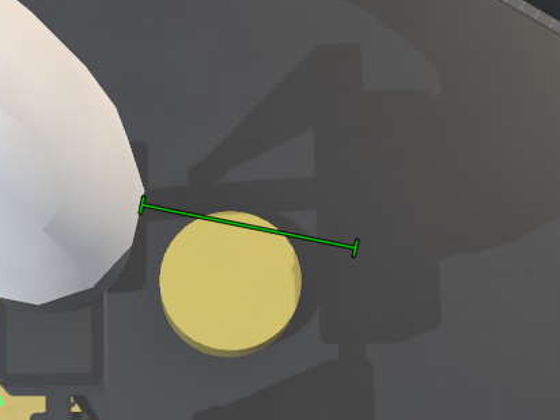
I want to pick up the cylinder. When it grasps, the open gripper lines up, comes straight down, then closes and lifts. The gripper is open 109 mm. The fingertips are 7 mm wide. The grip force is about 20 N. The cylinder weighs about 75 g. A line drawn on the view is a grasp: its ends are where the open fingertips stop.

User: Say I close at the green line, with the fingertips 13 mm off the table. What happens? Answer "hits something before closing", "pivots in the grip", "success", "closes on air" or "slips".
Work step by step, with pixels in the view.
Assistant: Open fingertips: (142, 204) and (355, 247)
Way in: clear.
The fingers overlap it by 9 mm from their tips.
They meet a corner or a slope.
That's too steep for friction to hold.
Answer: slips
